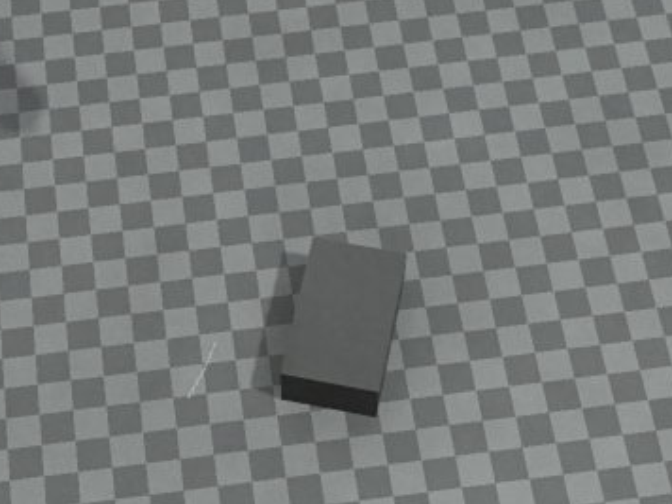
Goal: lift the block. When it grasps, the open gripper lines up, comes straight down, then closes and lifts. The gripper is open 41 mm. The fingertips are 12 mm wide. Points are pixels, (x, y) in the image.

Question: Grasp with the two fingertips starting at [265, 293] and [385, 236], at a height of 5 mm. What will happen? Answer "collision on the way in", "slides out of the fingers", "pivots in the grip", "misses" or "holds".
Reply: slides out of the fingers
